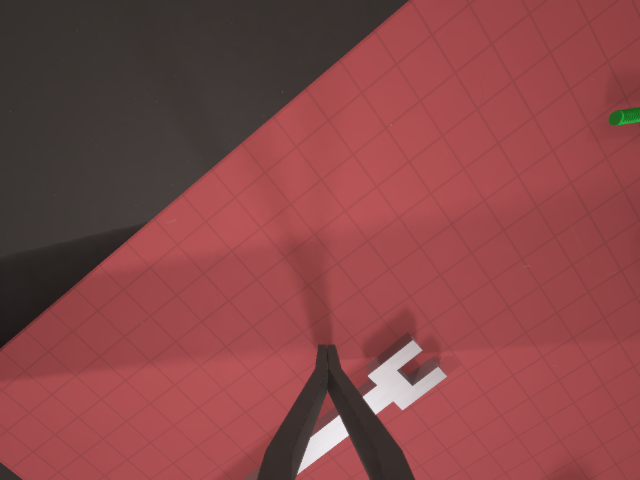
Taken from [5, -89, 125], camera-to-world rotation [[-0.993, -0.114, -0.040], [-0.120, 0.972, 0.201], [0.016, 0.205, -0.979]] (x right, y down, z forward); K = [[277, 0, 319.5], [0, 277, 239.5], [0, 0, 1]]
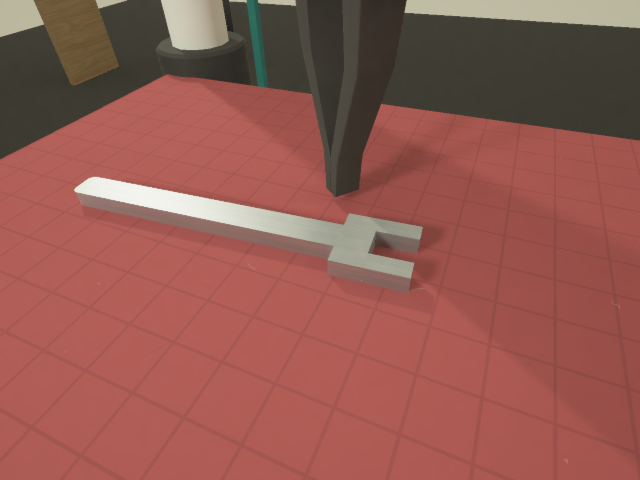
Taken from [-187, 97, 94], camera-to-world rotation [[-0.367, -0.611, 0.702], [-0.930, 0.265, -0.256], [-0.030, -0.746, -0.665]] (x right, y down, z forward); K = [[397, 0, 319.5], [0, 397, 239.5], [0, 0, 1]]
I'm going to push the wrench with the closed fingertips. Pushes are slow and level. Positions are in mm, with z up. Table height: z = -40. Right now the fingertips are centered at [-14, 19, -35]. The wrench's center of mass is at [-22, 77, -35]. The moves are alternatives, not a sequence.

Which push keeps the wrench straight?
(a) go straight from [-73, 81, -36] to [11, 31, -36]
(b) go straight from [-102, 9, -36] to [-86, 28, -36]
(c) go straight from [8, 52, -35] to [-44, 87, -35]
(b)

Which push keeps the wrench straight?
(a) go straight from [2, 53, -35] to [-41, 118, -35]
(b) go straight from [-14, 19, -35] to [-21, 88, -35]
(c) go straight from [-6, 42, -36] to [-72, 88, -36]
(b)

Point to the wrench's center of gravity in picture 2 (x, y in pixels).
[245, 223]

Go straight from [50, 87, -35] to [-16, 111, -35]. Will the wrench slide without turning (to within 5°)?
No

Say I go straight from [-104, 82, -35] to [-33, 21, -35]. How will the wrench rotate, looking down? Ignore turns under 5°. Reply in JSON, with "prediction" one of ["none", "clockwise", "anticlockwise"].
{"prediction": "anticlockwise"}
